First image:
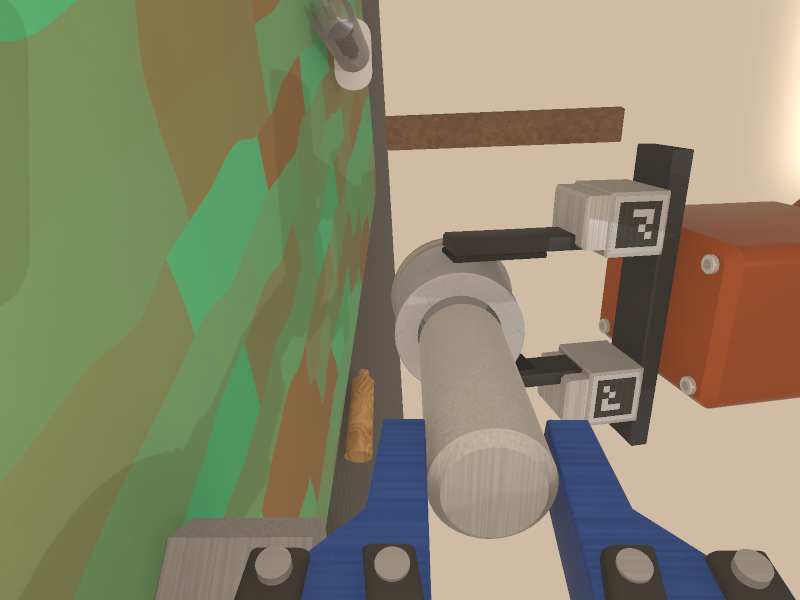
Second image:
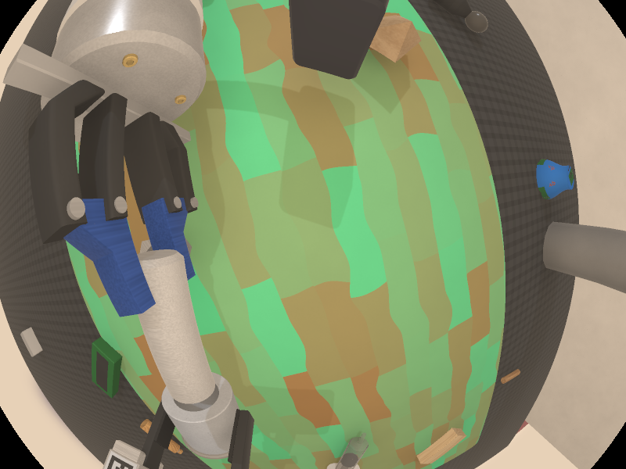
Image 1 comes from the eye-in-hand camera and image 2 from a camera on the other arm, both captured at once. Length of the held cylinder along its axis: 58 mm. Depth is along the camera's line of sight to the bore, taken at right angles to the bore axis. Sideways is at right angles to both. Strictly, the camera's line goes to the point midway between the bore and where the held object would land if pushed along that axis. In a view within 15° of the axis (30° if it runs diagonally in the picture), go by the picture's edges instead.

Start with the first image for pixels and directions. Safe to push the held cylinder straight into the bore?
Yes. It's lined up and straight, so guide it straight in.
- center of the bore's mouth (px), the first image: (459, 335)
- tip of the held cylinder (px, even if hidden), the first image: (461, 340)
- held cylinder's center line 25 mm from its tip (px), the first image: (471, 389)
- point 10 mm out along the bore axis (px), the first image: (463, 352)
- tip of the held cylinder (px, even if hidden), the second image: (193, 389)
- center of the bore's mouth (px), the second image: (195, 393)
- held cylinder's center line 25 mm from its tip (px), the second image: (174, 342)
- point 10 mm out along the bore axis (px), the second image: (188, 377)
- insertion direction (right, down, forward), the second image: [0.03, 0.99, 0.13]
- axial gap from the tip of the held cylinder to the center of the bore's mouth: 2.7 mm
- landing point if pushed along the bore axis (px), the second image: (195, 393)
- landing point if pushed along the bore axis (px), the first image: (460, 336)
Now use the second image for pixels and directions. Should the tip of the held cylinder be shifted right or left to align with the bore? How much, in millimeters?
0.2 mm right
